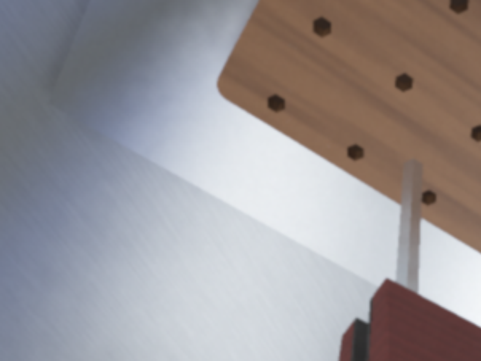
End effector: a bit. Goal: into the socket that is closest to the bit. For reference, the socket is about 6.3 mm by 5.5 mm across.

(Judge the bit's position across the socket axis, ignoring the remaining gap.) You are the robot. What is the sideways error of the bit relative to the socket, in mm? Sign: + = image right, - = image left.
+3.2 mm

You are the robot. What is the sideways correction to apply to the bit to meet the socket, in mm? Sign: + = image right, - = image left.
-3.2 mm

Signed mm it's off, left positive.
-3.2 mm

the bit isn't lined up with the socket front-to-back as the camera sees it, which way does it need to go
forward, toward the camera

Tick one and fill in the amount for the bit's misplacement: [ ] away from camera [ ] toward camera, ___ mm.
Away from camera, 2.0 mm
